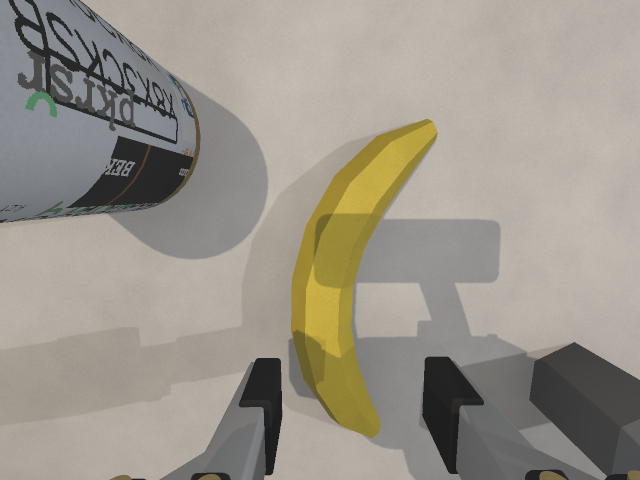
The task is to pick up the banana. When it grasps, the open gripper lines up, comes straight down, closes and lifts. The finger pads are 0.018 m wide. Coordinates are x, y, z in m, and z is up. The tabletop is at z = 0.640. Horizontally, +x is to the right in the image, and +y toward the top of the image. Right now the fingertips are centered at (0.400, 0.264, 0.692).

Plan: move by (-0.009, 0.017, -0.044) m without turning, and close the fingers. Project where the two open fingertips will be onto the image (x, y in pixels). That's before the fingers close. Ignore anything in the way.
(271, 292) and (370, 291)

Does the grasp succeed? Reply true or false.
true

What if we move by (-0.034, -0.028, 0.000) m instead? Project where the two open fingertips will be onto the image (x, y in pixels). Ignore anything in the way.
(180, 467) and (315, 465)

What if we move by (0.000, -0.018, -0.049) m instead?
(294, 358) and (386, 358)

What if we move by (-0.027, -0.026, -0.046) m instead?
(237, 379) and (330, 378)

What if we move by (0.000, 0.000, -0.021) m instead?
(288, 354) and (404, 353)

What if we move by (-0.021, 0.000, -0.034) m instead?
(242, 338) and (347, 337)
